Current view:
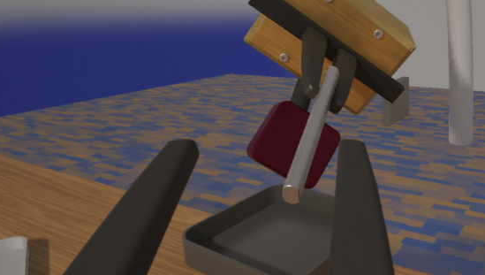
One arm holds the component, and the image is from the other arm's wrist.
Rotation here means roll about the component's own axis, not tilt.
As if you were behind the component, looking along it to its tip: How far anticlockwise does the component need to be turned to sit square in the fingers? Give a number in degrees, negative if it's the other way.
32
